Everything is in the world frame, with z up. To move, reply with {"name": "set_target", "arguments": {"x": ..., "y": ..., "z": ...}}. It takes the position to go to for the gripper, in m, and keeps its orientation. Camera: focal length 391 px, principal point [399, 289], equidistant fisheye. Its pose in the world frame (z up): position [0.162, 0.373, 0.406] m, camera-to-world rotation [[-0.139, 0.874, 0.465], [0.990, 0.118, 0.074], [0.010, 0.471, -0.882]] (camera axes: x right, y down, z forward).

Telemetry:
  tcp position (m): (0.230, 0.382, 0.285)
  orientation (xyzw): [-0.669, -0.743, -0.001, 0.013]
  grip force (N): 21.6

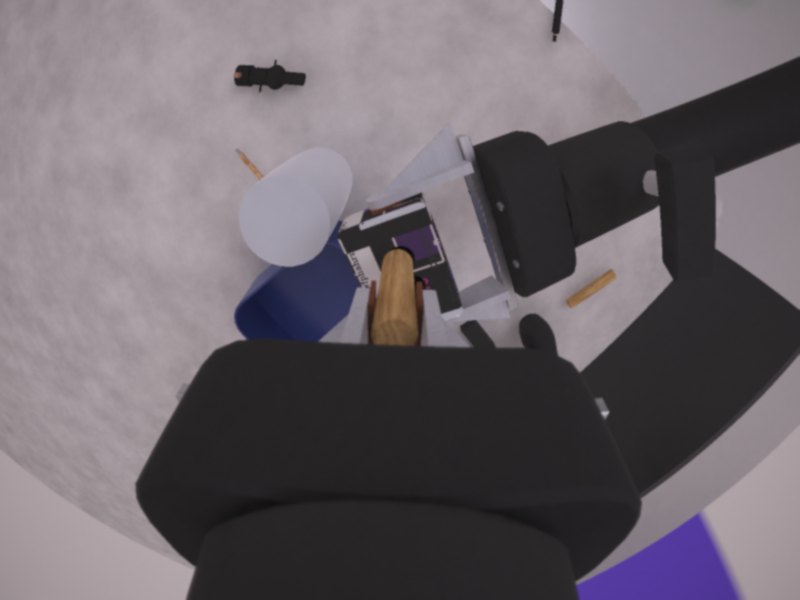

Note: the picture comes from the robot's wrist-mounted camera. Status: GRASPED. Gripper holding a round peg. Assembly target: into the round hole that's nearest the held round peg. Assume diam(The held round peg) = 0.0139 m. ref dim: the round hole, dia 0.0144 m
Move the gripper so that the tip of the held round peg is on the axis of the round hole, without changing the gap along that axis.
{"name": "set_target", "arguments": {"x": 0.233, "y": 0.384, "z": 0.285}}
